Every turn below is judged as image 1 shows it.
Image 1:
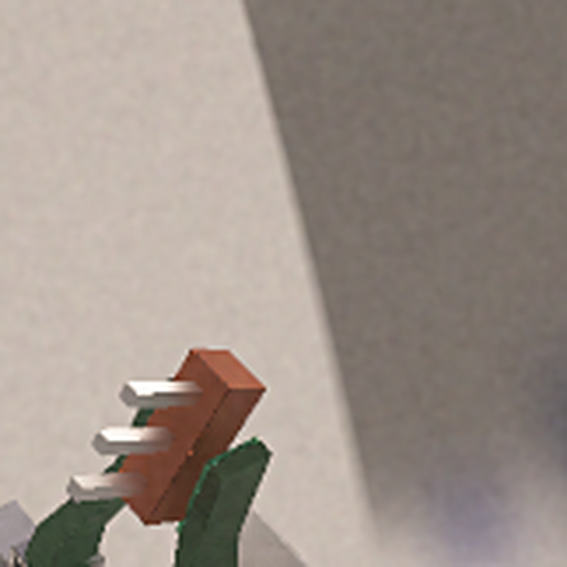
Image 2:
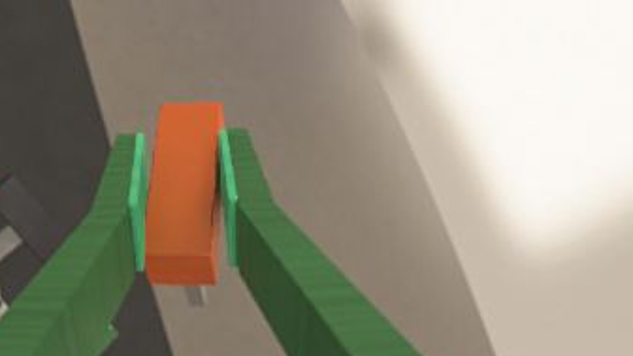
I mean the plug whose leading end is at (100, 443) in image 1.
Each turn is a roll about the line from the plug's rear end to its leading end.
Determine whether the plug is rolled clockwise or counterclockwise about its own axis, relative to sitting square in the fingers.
Counterclockwise
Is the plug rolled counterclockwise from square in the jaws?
Yes
